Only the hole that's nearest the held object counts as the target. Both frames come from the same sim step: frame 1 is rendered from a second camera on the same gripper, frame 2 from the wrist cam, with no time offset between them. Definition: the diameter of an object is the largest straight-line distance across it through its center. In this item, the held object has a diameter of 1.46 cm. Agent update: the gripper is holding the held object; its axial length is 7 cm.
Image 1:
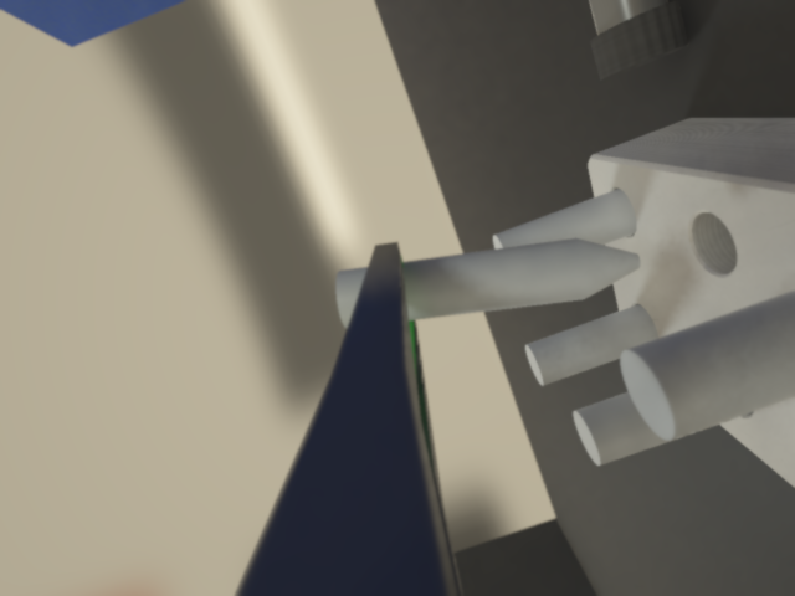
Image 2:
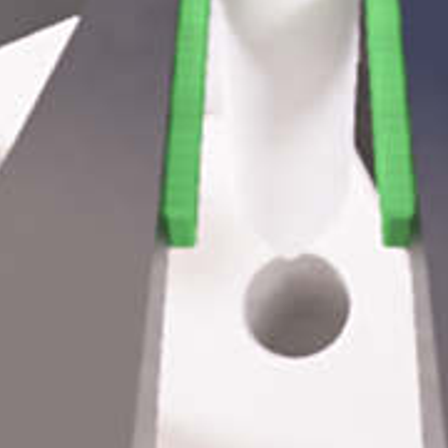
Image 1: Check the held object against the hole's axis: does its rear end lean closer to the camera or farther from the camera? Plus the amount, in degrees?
farther, 3°

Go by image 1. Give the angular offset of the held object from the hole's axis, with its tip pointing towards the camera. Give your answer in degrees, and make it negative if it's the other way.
3

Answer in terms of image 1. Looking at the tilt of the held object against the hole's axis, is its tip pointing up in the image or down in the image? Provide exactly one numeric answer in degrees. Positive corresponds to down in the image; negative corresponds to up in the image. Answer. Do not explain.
13

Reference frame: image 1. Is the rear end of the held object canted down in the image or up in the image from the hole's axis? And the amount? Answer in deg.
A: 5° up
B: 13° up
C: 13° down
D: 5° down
B

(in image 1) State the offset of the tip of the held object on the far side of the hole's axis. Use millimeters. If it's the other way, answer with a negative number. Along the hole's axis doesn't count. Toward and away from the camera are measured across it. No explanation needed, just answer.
0.9

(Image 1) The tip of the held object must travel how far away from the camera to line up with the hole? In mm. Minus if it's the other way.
-0.9
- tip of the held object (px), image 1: (637, 261)
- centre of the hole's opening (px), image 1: (711, 244)
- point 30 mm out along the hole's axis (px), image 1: (585, 289)
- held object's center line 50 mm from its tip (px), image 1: (424, 288)
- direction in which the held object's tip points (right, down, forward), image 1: [0.98, -0.13, -0.12]
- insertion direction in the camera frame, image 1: [0.94, -0.35, -0.05]
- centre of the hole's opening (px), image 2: (296, 302)
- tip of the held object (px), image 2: (289, 246)
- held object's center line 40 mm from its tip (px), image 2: (289, 42)
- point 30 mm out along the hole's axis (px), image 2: (270, 224)
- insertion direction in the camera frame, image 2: [0.11, 0.55, 0.83]
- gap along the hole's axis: 16.3 mm
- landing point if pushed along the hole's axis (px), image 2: (302, 286)
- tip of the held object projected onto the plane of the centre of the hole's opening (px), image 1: (705, 236)

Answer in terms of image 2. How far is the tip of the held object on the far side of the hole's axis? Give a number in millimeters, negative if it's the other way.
1.9

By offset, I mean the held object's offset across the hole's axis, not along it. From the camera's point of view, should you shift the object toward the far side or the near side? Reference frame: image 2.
The near side
